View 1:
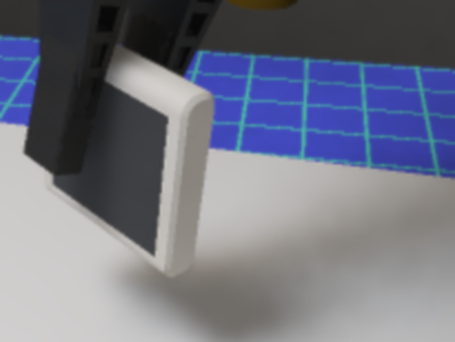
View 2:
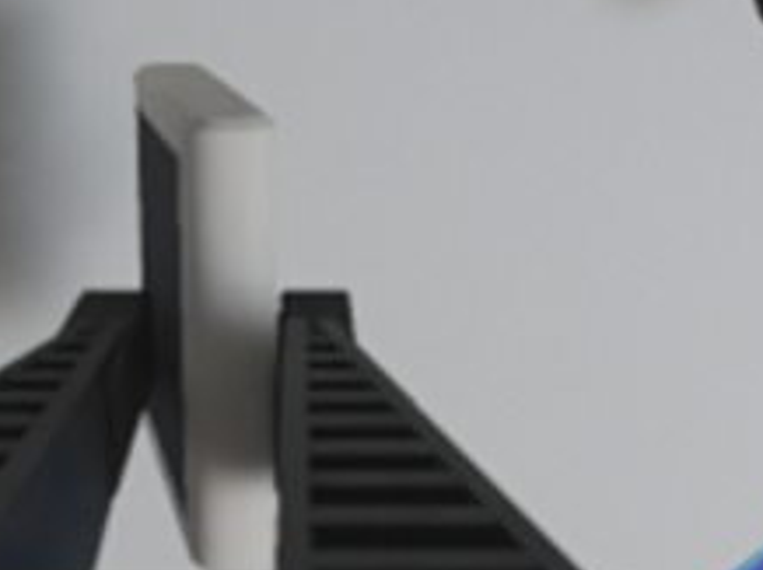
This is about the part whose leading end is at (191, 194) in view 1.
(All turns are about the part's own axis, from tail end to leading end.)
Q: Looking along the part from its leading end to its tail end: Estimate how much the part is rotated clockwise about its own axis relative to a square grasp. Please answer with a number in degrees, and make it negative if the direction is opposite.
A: -14
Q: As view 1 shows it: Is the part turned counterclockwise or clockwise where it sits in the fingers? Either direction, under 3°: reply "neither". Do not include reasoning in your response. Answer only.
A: counterclockwise
